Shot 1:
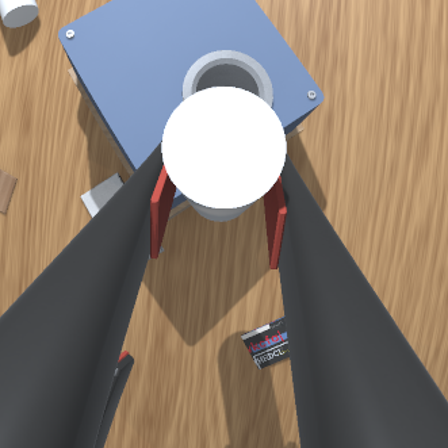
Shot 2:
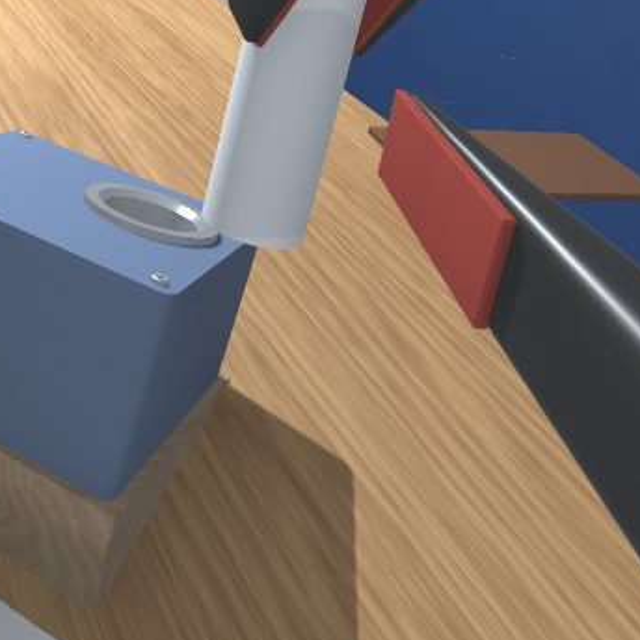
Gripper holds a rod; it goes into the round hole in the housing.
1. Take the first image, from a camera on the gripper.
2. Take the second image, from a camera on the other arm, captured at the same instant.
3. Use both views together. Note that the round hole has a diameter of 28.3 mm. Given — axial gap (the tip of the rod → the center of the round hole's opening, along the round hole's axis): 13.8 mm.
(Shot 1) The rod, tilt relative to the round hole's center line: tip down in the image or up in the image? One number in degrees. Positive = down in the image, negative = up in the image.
-2

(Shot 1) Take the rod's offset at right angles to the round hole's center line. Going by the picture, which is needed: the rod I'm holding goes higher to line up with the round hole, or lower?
higher

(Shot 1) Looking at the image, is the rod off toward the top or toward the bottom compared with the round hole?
It's off toward the bottom of the image.

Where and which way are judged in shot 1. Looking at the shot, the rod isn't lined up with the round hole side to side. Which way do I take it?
Right

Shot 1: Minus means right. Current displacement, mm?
4.6 mm

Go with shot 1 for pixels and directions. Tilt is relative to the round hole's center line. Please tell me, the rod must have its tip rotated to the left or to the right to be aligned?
To the left.

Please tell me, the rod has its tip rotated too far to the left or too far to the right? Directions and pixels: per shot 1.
Too far to the right.

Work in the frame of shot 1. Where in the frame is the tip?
(220, 189)

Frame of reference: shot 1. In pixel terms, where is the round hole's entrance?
(228, 91)

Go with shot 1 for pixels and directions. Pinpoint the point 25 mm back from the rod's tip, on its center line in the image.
(220, 182)

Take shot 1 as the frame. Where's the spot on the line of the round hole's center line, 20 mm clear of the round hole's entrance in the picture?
(234, 75)

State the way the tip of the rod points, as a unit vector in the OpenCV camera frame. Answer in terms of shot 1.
[-0.05, 0.24, 0.97]

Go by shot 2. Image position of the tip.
(252, 225)

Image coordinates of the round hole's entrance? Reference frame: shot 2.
(152, 208)

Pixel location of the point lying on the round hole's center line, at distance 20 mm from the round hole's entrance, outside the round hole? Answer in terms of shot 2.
(171, 143)

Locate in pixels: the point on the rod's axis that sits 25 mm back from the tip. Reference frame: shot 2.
(276, 128)

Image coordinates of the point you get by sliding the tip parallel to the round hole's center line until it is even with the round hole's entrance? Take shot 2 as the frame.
(235, 279)

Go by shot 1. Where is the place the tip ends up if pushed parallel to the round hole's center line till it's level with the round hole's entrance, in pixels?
(216, 193)
